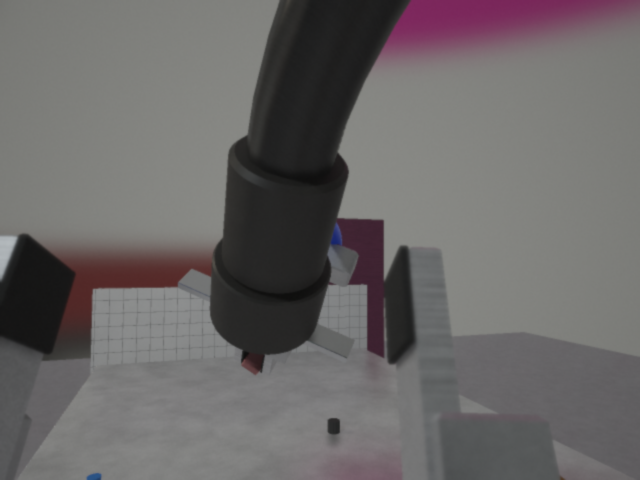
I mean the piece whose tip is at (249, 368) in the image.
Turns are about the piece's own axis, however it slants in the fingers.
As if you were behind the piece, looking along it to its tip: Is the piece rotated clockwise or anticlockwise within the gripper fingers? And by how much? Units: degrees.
19° anticlockwise
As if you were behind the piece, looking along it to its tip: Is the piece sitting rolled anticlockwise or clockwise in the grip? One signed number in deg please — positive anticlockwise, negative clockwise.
19
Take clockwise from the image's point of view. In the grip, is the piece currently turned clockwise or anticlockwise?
clockwise
